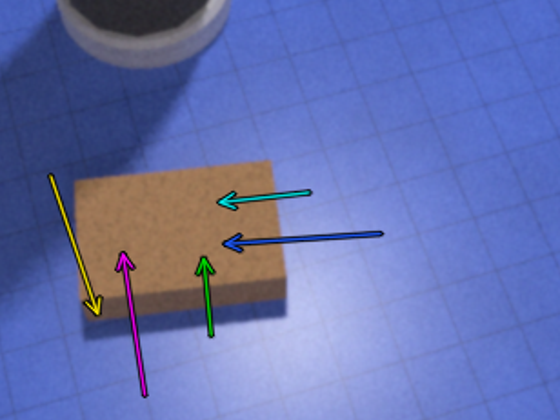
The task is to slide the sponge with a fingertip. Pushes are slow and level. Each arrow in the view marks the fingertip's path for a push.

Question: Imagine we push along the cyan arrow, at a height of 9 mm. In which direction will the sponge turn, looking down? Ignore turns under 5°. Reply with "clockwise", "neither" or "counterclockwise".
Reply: counterclockwise

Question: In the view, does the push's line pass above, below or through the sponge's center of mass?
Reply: Above it
